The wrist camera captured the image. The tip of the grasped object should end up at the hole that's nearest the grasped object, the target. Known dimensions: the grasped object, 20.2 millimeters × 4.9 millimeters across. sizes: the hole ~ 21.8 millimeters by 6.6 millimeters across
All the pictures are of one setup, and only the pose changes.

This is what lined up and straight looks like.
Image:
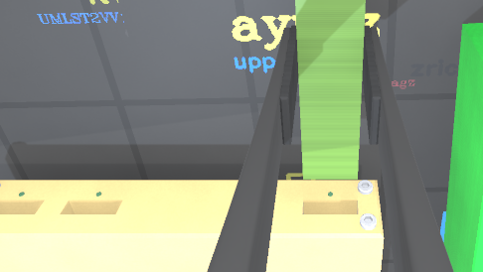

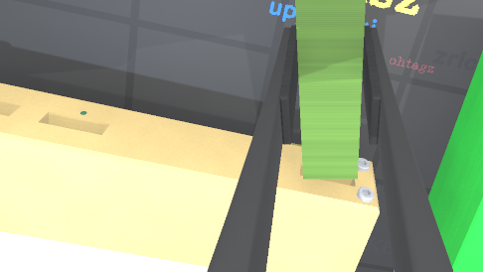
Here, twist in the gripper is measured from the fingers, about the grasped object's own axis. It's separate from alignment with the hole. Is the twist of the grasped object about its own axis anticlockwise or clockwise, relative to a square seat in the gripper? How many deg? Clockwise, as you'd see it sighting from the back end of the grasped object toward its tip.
0 degrees

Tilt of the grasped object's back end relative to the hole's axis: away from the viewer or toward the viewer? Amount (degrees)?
10 degrees toward

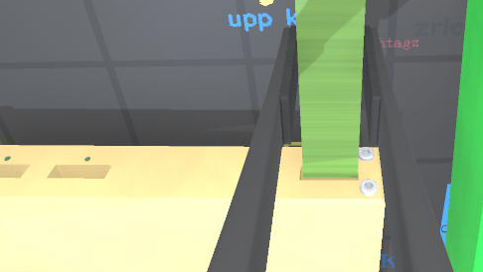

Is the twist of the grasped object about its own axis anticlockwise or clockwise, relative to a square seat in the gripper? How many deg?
1 degree clockwise

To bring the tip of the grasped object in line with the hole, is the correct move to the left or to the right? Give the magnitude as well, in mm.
1 mm left

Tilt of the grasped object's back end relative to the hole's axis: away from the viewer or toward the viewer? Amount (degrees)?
1 degree toward

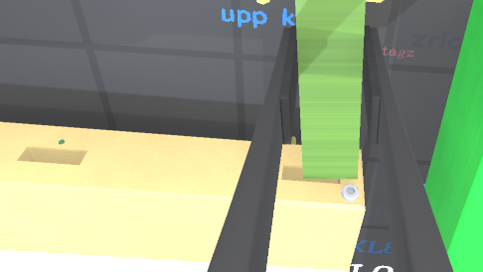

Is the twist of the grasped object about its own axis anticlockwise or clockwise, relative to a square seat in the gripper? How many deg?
0 degrees

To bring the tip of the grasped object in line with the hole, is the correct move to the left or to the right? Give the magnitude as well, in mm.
7 mm left

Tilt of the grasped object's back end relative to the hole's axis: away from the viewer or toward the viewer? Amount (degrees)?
5 degrees away

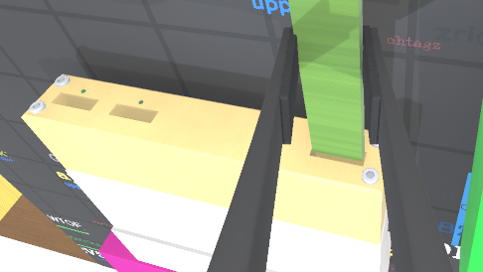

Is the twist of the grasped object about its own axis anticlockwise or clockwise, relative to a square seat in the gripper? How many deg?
15 degrees clockwise

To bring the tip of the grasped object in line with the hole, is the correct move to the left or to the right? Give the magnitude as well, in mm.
0 mm

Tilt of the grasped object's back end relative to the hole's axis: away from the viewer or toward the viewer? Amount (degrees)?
0 degrees
